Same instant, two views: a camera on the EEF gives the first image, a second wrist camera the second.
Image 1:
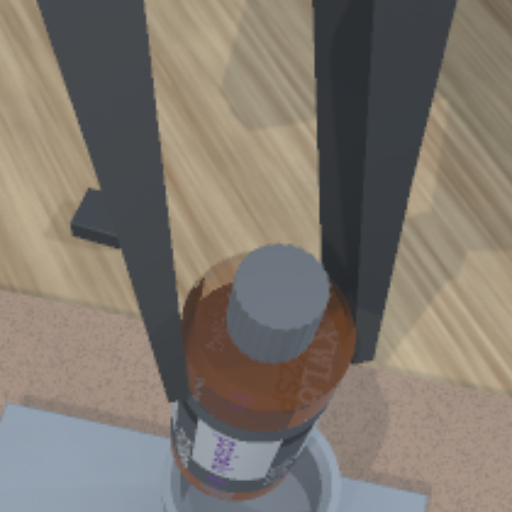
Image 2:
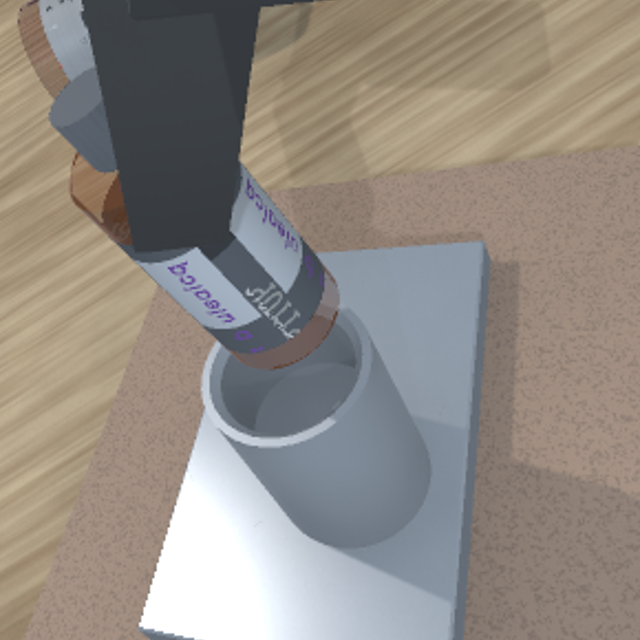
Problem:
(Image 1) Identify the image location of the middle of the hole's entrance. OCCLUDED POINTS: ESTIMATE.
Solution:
[251, 480]

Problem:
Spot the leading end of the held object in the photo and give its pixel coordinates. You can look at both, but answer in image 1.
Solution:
[233, 441]

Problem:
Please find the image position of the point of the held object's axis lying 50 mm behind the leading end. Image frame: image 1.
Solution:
[263, 346]

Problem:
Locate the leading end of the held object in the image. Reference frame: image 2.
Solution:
[285, 317]

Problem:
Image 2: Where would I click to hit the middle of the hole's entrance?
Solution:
[282, 365]

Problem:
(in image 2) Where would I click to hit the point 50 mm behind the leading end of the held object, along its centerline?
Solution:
[153, 174]

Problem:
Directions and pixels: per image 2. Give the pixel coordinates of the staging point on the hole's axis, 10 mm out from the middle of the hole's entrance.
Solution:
[265, 339]

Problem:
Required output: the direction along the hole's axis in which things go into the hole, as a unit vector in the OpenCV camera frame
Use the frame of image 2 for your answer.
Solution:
[0.46, 0.66, 0.59]

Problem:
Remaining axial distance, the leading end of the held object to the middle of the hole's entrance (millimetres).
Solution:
10 mm

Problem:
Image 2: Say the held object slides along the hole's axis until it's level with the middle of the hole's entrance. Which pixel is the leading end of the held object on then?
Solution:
[302, 345]

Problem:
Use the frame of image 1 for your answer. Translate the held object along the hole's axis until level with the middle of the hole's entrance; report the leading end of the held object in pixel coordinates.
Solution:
[231, 460]

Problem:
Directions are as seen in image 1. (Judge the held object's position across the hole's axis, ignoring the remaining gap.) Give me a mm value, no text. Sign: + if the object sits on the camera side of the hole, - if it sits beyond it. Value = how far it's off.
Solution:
-4

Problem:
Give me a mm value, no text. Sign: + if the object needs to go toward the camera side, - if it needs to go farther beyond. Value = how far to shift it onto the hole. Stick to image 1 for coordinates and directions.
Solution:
4

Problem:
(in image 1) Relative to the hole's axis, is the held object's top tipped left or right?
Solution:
Right

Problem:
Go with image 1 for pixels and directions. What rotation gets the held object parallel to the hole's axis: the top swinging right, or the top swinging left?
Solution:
Left

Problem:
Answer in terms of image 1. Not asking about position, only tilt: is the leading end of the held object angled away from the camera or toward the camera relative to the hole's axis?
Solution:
Away

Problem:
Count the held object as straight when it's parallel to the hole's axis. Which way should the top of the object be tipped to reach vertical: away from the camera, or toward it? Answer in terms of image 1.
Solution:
away
